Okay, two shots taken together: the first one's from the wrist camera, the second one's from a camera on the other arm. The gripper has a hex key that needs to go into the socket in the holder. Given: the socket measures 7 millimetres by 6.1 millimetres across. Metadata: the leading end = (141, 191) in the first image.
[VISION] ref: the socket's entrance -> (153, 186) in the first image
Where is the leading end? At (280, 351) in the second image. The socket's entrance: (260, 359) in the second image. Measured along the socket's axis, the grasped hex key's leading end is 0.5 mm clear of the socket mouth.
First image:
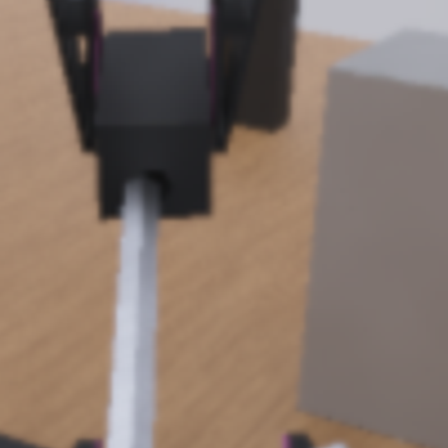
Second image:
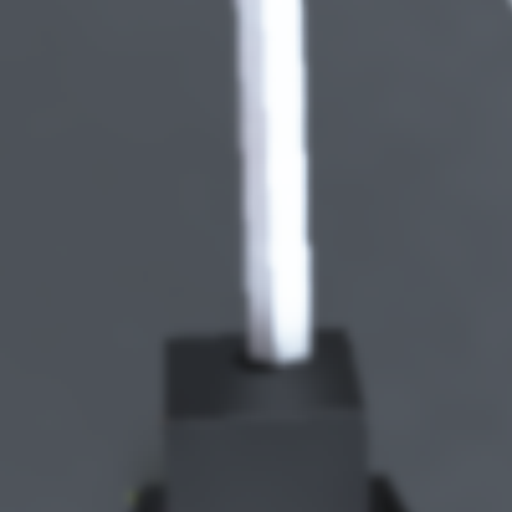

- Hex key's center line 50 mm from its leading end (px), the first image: (133, 371)
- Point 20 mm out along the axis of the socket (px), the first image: (152, 245)
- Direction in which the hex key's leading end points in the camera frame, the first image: [-0.02, -0.39, 0.92]
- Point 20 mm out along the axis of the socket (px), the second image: (253, 185)
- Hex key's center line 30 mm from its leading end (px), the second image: (271, 84)
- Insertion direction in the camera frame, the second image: [0.03, 0.97, 0.25]
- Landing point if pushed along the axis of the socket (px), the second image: (280, 355)
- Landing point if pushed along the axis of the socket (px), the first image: (142, 190)
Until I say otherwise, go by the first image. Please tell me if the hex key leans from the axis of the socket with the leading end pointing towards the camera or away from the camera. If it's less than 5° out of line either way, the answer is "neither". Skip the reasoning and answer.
neither
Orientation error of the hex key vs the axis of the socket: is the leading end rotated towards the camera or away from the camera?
Towards
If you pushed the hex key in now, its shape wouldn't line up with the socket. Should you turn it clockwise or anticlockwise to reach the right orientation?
Turn it clockwise.
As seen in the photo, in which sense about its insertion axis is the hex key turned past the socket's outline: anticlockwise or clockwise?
anticlockwise
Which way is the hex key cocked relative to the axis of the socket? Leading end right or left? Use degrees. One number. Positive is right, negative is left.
0
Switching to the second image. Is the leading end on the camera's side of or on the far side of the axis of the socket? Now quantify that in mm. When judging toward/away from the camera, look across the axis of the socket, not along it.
Far side, 0.8 mm
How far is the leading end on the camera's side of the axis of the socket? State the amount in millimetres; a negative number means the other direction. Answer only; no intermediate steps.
-0.8
